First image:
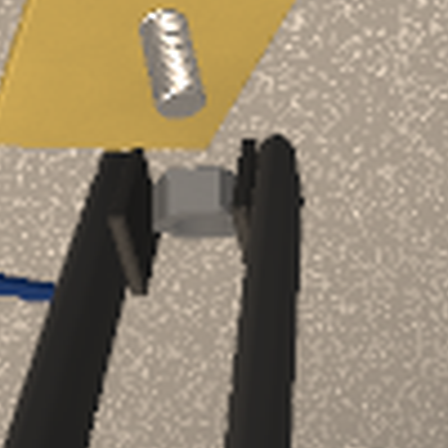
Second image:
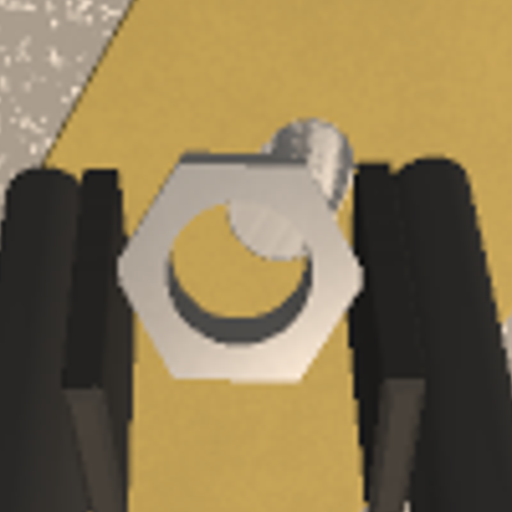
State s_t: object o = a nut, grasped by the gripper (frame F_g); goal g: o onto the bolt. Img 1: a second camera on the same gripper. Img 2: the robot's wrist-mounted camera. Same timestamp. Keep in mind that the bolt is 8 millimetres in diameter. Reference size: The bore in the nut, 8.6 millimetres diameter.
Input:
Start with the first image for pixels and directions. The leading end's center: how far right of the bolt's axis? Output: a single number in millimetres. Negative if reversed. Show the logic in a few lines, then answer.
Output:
Leading end at (200, 181), bolt at (181, 105)
Gap along the axis ≈ 12.8 mm
Pushed straight on, it lands at (182, 108)
Its miss has a component of 0.7 px right
Scale that way ≈ 6.62 px/mm
Offset = 0.7 / 6.62 = 0.1 mm
Final answer: +0.1

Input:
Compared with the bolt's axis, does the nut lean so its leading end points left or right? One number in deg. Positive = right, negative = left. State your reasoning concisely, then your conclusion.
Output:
Leading end at (200, 181)
10 mm back along its center line: (202, 247)
If it were straight, that would be at (215, 242)
The difference has a component of 14.6 px left
At about 7.12 px/mm, that's 14.6 / 7.12 = 2.1 mm
Its rear end leans asin(2.1 / 10) = 12° that way, so its leading end points right
Final answer: +12

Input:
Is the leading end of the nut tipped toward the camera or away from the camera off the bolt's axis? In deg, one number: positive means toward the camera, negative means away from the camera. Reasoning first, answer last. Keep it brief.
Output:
If it were straight, the nut would be seen about 62° from end-on
It's seen about 71° from end-on
Its rear end leans 71 - 62 = 9° away from the camera, so its leading end points toward the camera
Final answer: +9
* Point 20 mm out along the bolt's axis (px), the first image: (210, 222)
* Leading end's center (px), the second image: (239, 253)
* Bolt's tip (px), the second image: (276, 212)
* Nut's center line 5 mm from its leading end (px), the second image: (239, 268)
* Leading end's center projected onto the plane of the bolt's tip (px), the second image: (276, 200)
